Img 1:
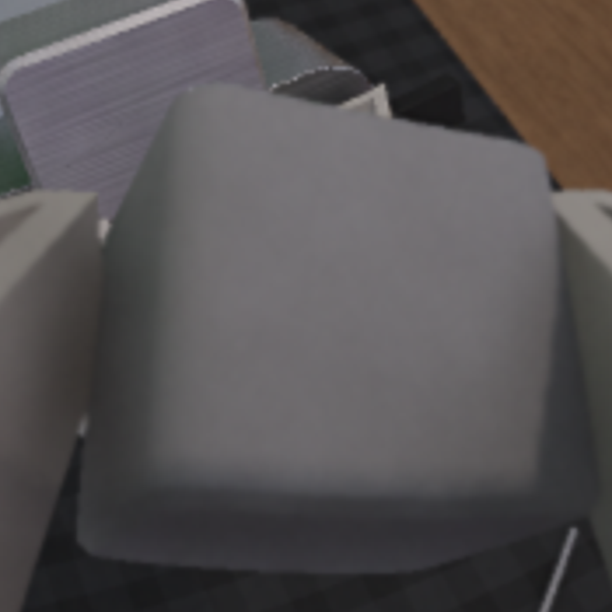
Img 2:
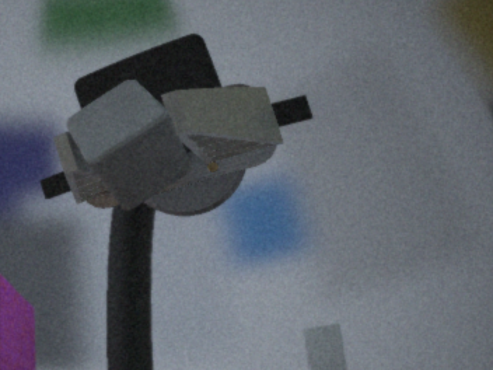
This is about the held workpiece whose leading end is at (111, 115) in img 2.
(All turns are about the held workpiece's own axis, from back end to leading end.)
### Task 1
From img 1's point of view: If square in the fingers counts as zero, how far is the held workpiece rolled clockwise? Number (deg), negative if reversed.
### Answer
22
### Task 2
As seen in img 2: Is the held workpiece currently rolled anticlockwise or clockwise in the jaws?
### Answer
anticlockwise
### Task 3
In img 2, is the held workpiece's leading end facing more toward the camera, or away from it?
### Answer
toward
